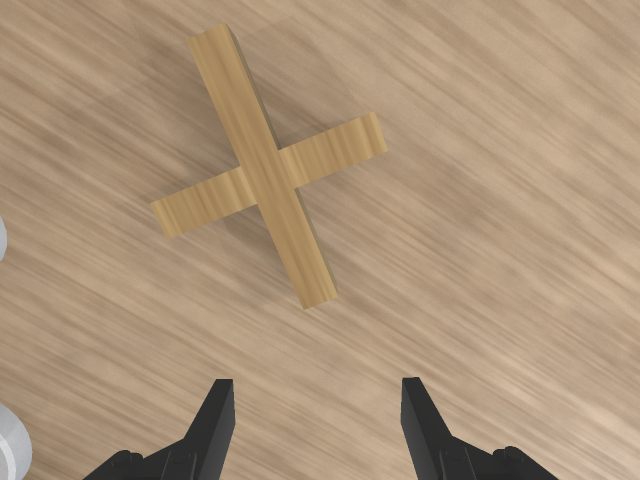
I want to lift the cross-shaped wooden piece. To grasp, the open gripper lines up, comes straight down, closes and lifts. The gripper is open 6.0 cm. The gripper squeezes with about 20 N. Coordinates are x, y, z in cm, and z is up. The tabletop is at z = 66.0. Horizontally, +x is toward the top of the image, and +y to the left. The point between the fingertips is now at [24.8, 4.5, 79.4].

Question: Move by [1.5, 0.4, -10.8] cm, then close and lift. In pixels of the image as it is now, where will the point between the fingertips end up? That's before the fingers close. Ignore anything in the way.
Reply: [310, 271]

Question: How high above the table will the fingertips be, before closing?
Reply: 2.6 cm

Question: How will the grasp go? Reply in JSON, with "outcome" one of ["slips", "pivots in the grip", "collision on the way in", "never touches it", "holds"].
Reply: {"outcome": "holds"}

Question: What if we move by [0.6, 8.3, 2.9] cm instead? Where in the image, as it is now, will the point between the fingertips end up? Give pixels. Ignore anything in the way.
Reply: [26, 446]

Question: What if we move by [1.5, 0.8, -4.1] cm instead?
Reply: [299, 316]

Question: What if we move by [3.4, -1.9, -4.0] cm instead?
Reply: [359, 275]

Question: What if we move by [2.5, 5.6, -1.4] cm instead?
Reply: [168, 321]
